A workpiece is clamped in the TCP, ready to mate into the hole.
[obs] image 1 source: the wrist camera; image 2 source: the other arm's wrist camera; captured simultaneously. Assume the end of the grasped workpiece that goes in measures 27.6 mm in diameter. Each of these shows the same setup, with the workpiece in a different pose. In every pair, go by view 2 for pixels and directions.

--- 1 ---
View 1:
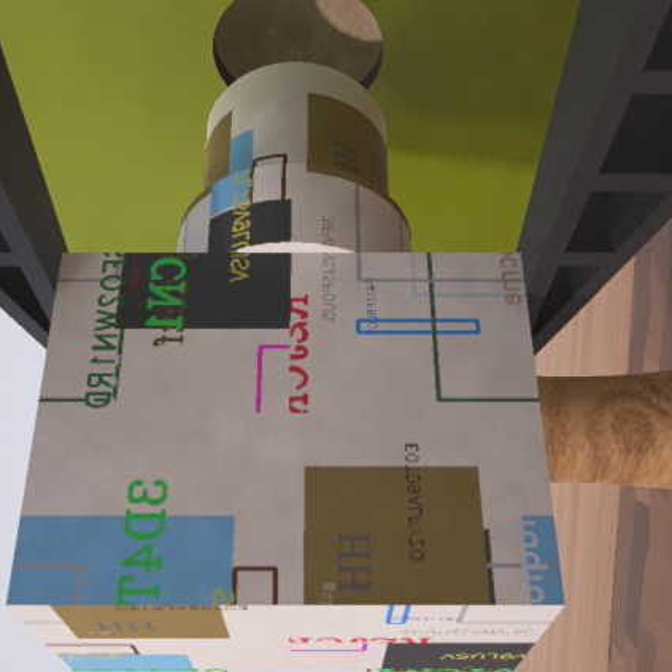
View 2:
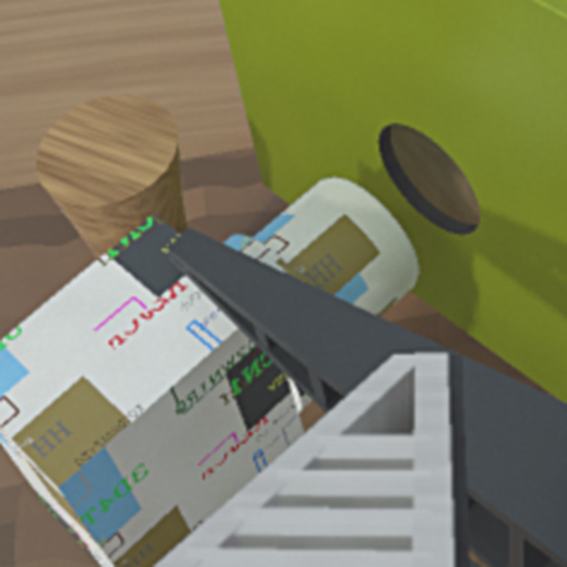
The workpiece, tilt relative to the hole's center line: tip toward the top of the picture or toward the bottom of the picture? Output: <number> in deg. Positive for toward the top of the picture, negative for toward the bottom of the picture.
0.0
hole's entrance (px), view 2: [428, 180]
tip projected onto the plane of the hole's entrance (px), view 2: [428, 180]
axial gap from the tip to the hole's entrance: 17 mm

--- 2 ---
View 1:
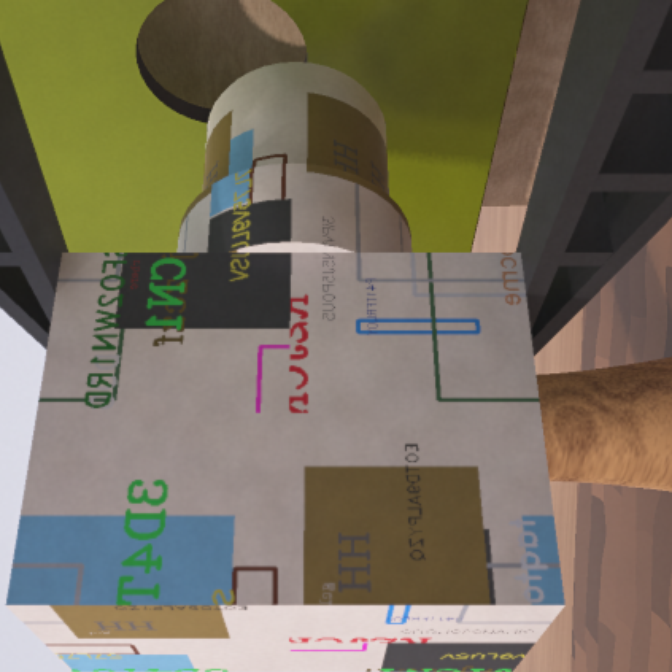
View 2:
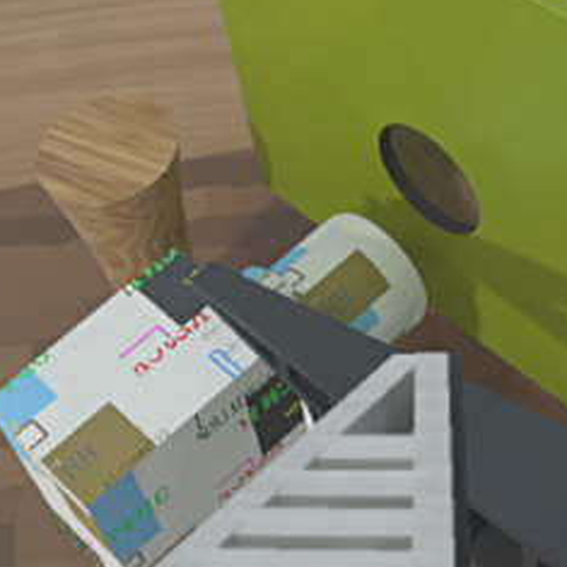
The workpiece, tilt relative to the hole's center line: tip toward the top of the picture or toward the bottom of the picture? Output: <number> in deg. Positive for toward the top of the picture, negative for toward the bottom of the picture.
-0.9
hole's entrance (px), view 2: [428, 180]
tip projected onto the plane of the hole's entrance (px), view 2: [432, 217]
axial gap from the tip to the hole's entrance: 16 mm

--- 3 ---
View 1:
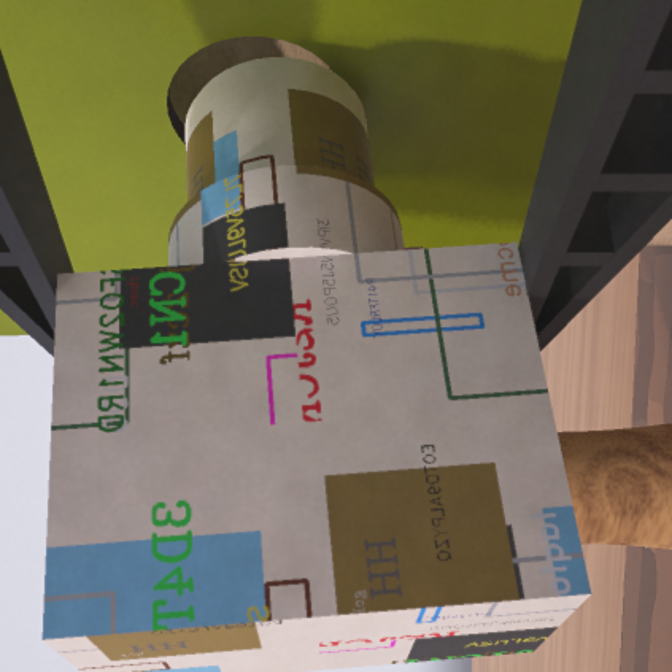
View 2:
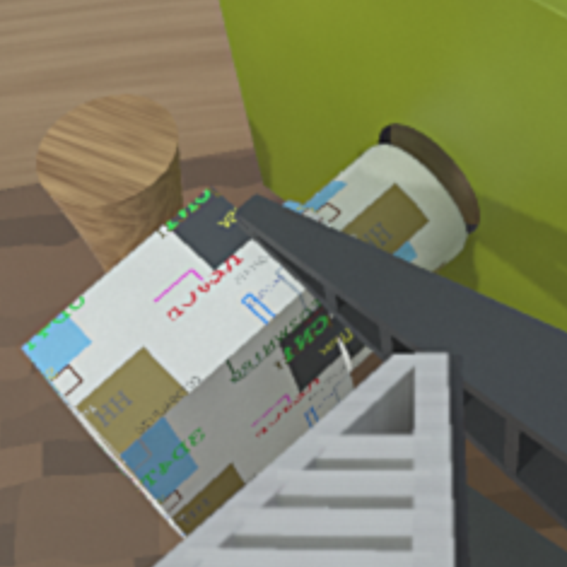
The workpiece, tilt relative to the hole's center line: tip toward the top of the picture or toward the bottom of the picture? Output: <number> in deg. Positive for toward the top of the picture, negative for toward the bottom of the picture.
0.2
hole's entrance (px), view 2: [428, 180]
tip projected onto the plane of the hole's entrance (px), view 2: [428, 188]
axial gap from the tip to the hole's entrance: 3 mm
